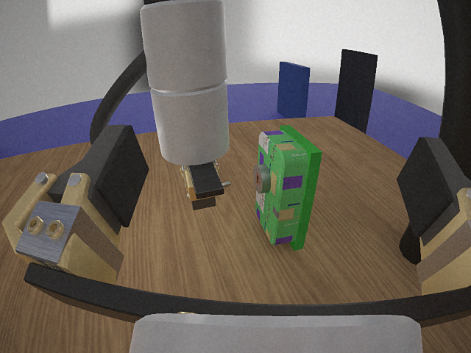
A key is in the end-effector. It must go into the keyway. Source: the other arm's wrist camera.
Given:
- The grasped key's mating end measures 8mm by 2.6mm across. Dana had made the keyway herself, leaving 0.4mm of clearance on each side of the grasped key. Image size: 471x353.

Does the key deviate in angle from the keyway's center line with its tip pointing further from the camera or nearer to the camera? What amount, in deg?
Unclear from this view: probably between 28 degrees nearer and 4 degrees further. I'd look again from closer, or from another side.
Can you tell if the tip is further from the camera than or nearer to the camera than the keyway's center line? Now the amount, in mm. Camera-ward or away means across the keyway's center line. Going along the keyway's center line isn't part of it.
Unclear from this view: somewhere between 7.0 mm nearer and 9.0 mm further. I'd look again from closer, or from another side.
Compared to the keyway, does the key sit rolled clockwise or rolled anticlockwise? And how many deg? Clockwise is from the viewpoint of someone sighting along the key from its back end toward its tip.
Hard to tell from this view: probably between 48 degrees clockwise and 11 degrees anticlockwise. I'd look again from closer, or from another side.
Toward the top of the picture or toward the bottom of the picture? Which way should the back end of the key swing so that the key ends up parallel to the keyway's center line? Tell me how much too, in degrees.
Can't tell exactly from this view: probably between 34 degrees up and 2 degrees up. A closer look or another angle would help.
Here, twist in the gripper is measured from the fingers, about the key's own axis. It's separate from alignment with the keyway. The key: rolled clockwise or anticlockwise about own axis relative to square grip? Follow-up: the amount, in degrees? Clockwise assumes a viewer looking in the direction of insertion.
Can't tell exactly from this view: probably between 42 degrees clockwise and 17 degrees anticlockwise. A closer look or another angle would help.
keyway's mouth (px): (257, 179)
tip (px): (230, 183)
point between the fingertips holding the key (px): (201, 198)
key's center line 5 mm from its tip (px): (225, 184)
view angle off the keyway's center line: 74 degrees
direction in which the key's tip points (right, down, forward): [0.93, -0.36, -0.10]
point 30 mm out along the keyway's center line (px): (229, 182)
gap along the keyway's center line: 29.6 mm
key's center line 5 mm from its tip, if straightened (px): (225, 183)
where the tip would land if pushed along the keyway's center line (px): (258, 179)
